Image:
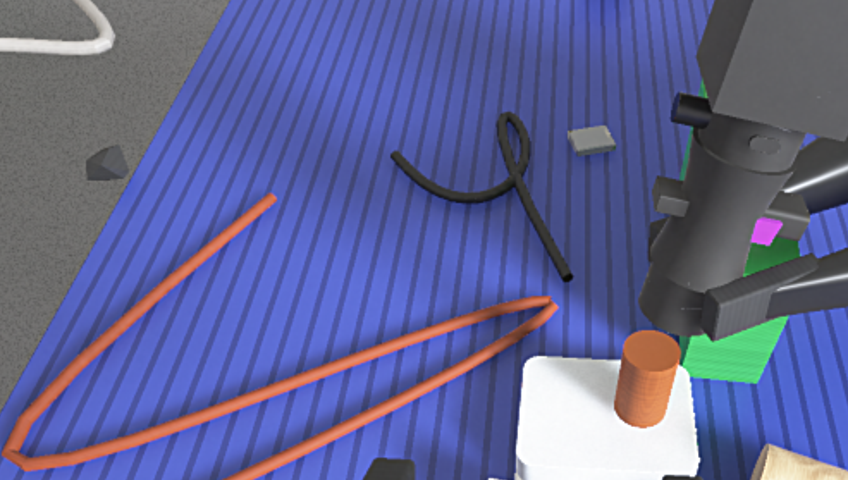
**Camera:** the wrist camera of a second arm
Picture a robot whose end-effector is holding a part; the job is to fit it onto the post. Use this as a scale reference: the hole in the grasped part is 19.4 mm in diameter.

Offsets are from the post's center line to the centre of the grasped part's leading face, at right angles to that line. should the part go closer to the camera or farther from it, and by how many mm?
farther from the camera, 4.2 mm
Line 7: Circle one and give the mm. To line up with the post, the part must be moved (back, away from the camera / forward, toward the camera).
Back, away from the camera, 4.2 mm
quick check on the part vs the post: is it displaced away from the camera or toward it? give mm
toward the camera, 4.2 mm
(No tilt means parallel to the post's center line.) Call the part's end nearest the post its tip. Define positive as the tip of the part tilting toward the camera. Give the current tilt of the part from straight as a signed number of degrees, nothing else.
6.2
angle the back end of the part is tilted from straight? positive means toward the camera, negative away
-6.2°
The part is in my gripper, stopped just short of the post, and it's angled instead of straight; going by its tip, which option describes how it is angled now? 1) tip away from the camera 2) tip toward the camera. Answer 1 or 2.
2
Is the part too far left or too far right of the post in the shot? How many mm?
Right, 4.7 mm
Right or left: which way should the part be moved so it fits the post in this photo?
left
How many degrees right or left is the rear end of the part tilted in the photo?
7.8° right.
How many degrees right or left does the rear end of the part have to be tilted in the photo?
7.8° left.
